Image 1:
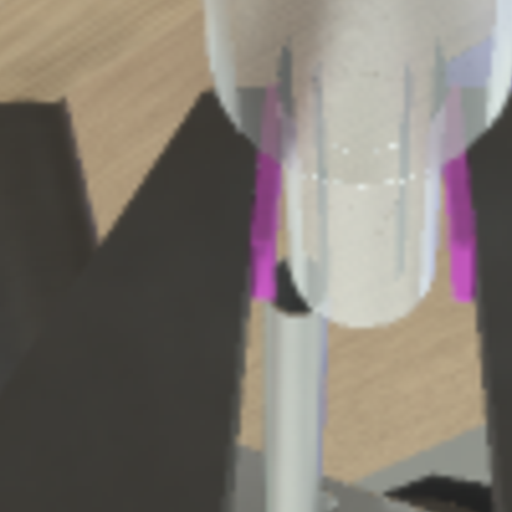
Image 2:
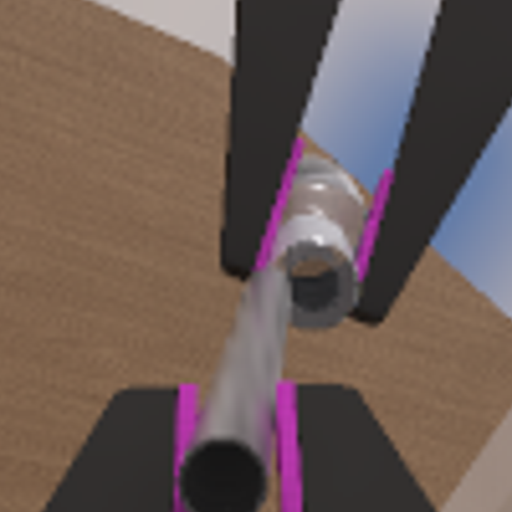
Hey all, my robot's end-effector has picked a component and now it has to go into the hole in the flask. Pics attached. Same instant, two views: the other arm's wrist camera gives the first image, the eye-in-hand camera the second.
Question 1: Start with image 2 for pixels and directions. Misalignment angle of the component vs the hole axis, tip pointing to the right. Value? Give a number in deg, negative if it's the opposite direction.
+1
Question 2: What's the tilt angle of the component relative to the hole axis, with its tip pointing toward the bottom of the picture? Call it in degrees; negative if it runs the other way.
+2
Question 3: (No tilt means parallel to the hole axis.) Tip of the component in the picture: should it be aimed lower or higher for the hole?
higher
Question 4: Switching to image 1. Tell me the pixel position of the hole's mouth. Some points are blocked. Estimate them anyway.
[362, 258]
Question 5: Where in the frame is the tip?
[297, 285]
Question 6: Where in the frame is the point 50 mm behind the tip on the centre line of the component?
[292, 493]
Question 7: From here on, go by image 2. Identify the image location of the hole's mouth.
[313, 285]
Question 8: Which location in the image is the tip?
[268, 290]
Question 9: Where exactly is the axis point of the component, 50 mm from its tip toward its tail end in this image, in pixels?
[256, 340]
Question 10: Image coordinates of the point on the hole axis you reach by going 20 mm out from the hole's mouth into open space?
[317, 308]
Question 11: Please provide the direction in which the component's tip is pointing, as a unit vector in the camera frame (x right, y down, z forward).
[0.07, 0.05, 1.00]
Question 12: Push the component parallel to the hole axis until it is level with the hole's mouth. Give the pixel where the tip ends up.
[268, 281]
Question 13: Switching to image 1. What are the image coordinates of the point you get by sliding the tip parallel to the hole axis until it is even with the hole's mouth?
[294, 241]
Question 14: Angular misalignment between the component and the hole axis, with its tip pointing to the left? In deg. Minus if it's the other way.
-2
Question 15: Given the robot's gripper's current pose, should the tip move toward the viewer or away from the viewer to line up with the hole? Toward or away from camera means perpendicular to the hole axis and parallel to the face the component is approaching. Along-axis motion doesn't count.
toward
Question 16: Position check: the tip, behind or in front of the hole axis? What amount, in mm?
behind, 2 mm
